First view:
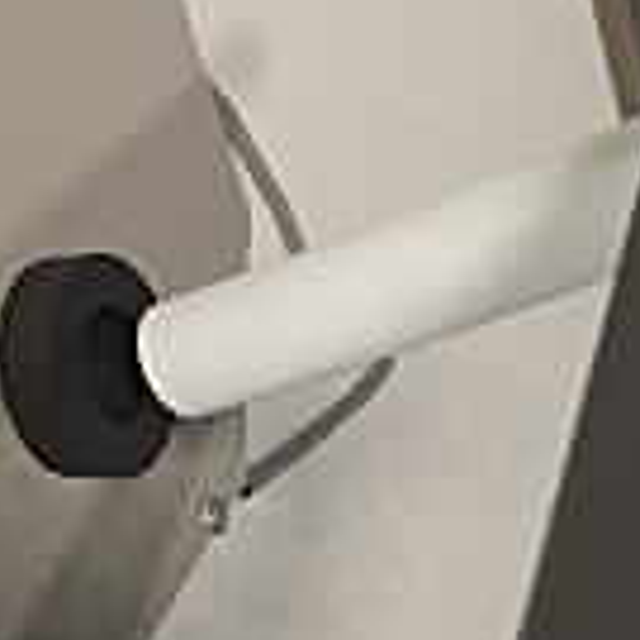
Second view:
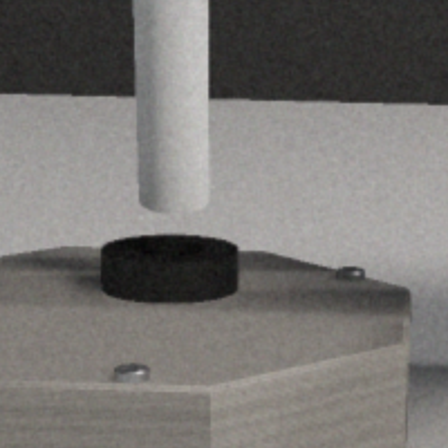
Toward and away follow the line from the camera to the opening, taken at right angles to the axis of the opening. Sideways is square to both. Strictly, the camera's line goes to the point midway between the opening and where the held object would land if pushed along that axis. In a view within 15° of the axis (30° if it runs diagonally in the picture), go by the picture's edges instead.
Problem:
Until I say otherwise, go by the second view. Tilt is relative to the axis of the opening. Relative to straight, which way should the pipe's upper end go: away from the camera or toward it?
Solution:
Its upper end should go away from the camera.
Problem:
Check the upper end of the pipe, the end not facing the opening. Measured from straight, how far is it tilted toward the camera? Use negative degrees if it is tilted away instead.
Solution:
14°
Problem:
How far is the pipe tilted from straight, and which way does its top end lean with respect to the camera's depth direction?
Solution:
14 degrees, top end toward the camera
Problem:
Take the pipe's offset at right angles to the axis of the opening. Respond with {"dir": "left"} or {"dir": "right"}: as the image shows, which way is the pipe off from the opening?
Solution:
{"dir": "right"}
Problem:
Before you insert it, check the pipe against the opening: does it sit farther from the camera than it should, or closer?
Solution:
Closer
